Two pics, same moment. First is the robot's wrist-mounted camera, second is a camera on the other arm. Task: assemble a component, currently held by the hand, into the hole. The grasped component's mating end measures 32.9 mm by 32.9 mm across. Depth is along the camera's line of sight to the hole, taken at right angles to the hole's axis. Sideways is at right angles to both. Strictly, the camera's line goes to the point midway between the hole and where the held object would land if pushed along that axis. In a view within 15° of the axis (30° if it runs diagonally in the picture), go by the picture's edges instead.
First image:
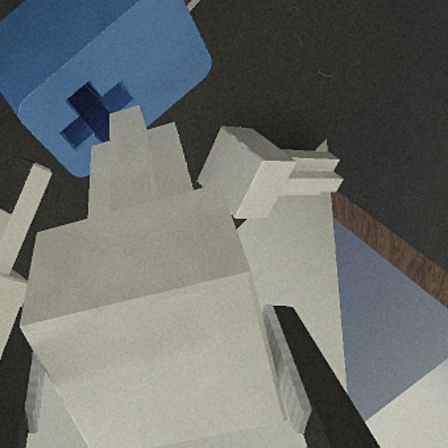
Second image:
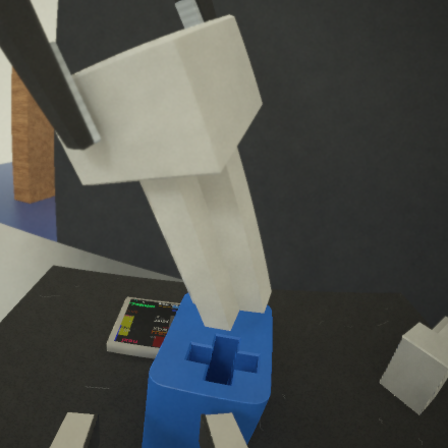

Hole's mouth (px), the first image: (99, 116)
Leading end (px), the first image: (136, 145)
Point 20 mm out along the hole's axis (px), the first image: (120, 138)
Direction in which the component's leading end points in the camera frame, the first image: [0.00, -0.50, 0.87]
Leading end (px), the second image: (232, 300)
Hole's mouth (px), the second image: (223, 357)
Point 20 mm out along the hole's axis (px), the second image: (231, 324)
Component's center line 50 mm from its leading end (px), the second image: (200, 205)
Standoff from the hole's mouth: 31 mm
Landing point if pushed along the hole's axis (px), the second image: (220, 353)
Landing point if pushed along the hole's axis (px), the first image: (101, 109)
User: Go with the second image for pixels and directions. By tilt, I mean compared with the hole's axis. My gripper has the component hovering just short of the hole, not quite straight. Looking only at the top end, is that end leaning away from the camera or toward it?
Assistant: Toward the camera.
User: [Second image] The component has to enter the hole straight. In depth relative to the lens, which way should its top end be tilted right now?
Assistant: Away from the lens
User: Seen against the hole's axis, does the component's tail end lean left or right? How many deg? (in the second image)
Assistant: Left, 19°
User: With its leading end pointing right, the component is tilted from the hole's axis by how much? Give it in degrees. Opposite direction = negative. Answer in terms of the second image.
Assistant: 19
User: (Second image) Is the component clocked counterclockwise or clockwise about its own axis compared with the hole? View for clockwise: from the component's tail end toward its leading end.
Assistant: Clockwise
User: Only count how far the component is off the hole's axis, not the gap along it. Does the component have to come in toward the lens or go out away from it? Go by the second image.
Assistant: in
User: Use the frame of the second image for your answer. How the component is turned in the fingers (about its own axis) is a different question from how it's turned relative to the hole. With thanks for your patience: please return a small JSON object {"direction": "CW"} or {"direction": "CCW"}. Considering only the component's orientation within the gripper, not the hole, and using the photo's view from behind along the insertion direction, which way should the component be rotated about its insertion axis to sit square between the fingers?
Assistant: {"direction": "CW"}
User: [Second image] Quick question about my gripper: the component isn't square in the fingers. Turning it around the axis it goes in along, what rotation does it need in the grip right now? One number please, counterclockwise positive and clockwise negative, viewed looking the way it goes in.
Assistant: -18°
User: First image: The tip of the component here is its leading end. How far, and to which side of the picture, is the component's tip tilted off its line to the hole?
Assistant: 17° to the right
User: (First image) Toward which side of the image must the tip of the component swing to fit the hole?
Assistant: Left
